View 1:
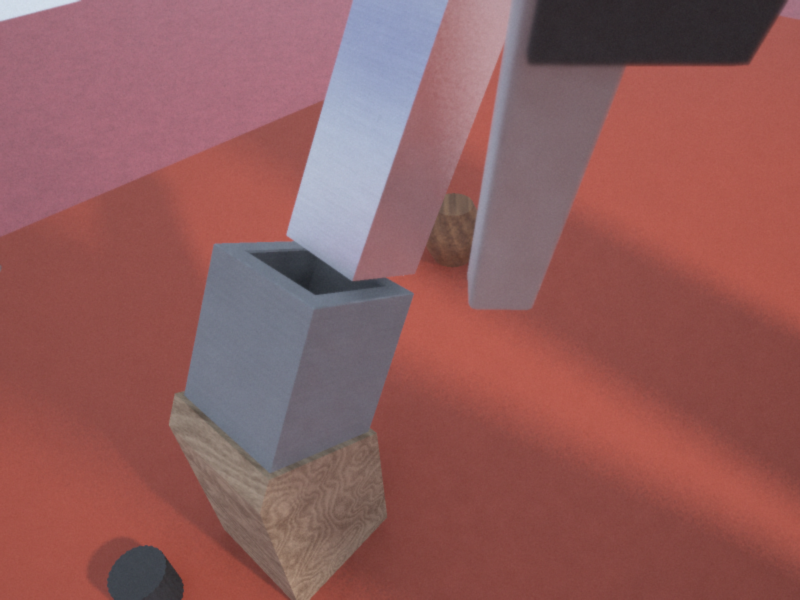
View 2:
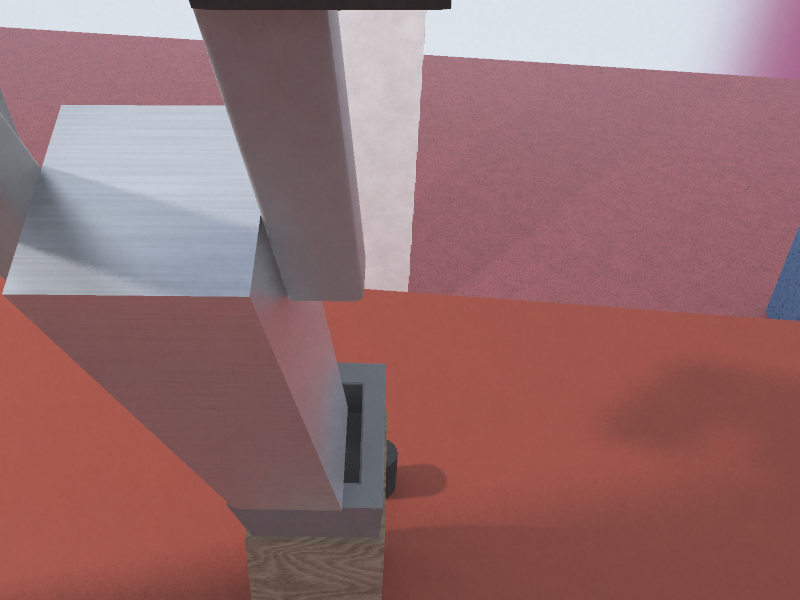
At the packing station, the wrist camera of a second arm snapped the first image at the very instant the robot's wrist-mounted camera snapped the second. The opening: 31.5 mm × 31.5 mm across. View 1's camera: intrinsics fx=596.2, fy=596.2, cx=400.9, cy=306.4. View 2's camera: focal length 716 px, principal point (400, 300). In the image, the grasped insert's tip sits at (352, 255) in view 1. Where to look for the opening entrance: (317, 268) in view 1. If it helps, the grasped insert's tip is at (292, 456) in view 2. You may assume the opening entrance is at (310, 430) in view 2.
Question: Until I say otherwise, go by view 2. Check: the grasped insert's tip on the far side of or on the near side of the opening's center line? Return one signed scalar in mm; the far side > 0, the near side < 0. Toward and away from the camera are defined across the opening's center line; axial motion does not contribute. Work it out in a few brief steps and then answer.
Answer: View 2: leading end at (292, 456), opening at (310, 430)
View 1: leading end at (352, 255), opening at (317, 268)
Let g be the gap along the axis, d the offset away from view 2's camera, and s the offset to the right in view 2
s ≈ -7.0 mm
In view 2 it looks -6.2 mm out along the axis: 0.29 g + 0.95 d + 0.05 s = -6.2
In view 1 it looks 7.2 mm out along the axis: 0.95 g - 0.3 d + 0.13 s = 7.2
Solving: g = 6.0 mm, d = -8.0 mm
Final answer: -8.0
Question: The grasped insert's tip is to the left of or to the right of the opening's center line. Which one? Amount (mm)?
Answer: Left, 7.0 mm
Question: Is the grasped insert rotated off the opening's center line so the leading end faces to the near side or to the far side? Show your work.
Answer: Leading end at (292, 456)
50 mm back along its center line: (261, 399)
If it were straight, that would be at (275, 401)
The difference has a component of 5.7 px to the far side
At about 4.02 px/mm, that's 5.7 / 4.02 = 1.4 mm
Its back end leans asin(1.4 / 50) = 2° that way, so its leading end points to the near side
Final answer: Near side
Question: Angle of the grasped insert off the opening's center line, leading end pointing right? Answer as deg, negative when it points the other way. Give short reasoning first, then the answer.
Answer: Leading end at (292, 456)
50 mm back along its center line: (261, 399)
If it were straight, that would be at (275, 401)
The difference has a component of 12.9 px left
At about 4.37 px/mm, that's 12.9 / 4.37 = 3.0 mm
Its back end leans asin(3.0 / 50) = 3° that way, so its leading end points right
Final answer: 3
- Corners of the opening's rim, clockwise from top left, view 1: (247, 251), (319, 248), (384, 285), (315, 294)
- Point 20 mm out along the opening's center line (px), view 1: (333, 209)
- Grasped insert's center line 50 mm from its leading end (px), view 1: (403, 102)
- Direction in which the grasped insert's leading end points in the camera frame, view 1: [-0.33, 0.86, 0.38]
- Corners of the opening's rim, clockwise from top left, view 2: (264, 381), (362, 384), (359, 482), (253, 480)
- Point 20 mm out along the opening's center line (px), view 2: (305, 410)
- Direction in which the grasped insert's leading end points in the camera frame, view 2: [0.02, 0.46, 0.89]
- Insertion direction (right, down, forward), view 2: [-0.05, 0.45, 0.89]
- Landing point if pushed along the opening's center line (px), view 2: (294, 461)
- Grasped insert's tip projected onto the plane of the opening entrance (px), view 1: (347, 272)
